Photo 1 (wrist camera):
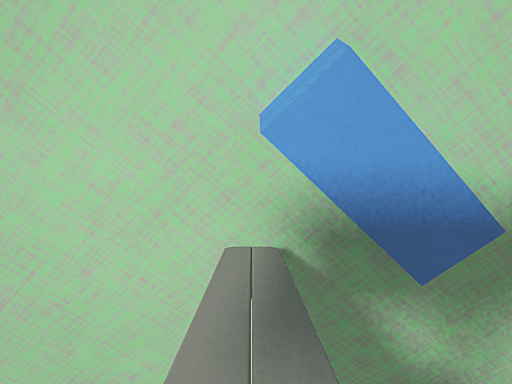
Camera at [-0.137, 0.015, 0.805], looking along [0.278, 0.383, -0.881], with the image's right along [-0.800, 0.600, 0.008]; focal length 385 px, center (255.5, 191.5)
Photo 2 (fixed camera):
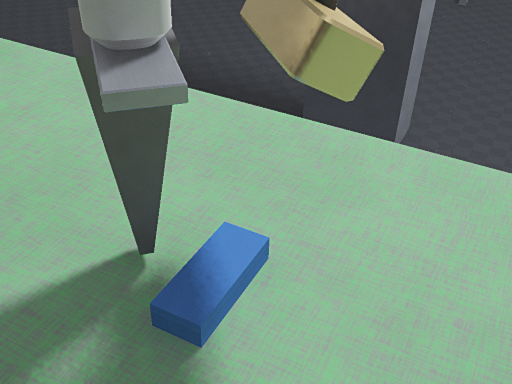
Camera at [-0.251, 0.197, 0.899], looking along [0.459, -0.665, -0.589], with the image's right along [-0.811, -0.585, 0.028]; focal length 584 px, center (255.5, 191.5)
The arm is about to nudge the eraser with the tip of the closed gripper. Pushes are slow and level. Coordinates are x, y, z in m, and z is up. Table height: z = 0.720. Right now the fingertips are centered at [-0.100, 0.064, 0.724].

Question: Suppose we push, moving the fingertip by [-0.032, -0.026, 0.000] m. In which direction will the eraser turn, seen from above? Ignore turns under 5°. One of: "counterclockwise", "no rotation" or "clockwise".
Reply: clockwise
